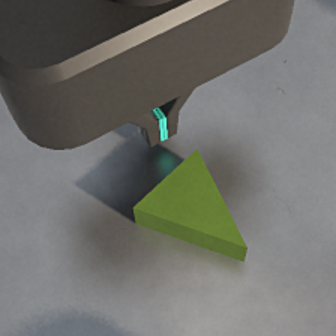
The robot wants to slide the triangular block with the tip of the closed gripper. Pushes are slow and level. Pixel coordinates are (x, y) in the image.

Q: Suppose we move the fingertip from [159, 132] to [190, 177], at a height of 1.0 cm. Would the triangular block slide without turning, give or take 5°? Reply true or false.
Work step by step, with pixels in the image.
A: In the image, it goes mostly down.
The center of mass is at [192, 208].
The push's line passes right of the center of mass.
Pushing down, right of the center of mass, turns it clockwise.
Answer: false
